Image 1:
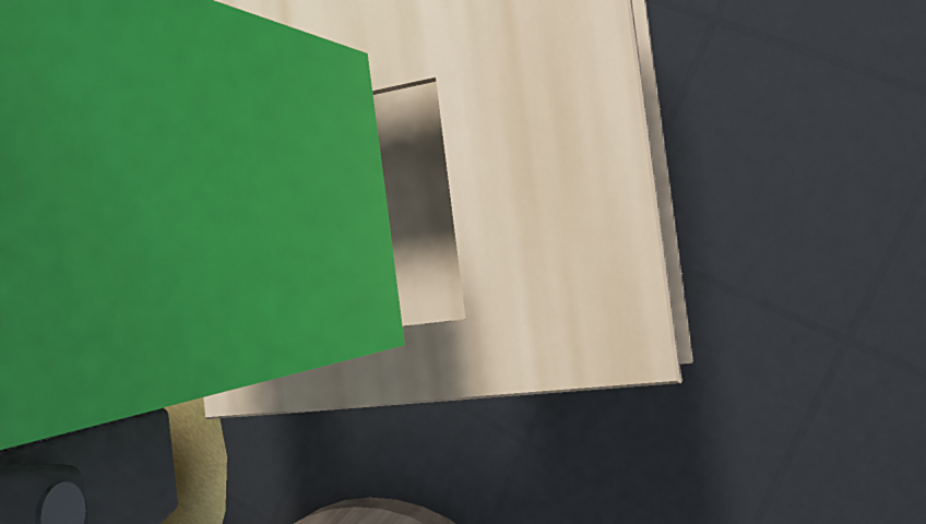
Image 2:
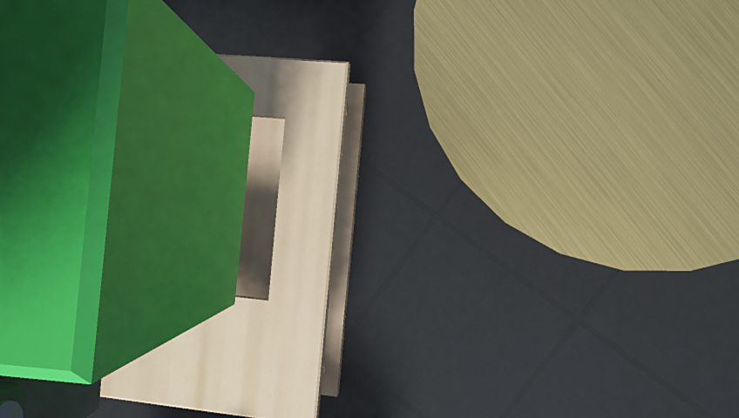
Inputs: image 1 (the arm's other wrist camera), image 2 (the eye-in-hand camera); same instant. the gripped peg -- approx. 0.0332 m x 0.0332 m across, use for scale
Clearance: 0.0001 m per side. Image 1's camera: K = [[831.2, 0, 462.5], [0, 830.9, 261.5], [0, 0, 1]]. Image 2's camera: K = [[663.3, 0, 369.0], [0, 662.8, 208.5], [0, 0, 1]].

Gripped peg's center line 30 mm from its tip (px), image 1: [64, 218]
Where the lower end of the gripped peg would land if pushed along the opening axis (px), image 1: [344, 224]
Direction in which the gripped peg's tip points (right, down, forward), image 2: [0.02, 0.02, 1.00]
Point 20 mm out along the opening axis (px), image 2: [136, 197]
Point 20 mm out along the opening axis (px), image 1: [264, 208]
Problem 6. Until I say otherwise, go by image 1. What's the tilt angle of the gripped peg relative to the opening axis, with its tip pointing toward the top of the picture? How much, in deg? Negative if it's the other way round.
2
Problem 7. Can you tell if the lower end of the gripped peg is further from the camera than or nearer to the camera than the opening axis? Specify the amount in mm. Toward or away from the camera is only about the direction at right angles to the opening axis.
Nearer, 0.5 mm
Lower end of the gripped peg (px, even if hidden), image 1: [276, 220]
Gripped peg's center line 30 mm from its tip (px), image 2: [46, 176]
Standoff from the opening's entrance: 18.0 mm
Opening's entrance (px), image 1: [341, 215]
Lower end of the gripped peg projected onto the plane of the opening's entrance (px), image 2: [188, 193]
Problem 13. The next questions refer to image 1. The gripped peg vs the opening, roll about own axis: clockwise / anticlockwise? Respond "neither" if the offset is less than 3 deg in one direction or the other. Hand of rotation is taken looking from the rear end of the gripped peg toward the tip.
neither
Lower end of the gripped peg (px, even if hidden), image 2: [142, 189]
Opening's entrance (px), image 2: [189, 201]
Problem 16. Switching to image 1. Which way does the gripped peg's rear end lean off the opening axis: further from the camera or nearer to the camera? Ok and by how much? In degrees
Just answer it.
Further, 6 deg
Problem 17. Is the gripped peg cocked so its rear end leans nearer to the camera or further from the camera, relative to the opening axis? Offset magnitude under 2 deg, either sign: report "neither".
Further
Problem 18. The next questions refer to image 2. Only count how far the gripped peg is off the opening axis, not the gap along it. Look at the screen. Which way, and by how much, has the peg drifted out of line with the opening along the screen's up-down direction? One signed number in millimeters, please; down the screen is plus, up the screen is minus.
-1.4 mm
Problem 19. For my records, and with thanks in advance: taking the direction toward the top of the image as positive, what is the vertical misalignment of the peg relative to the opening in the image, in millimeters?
+1.4 mm
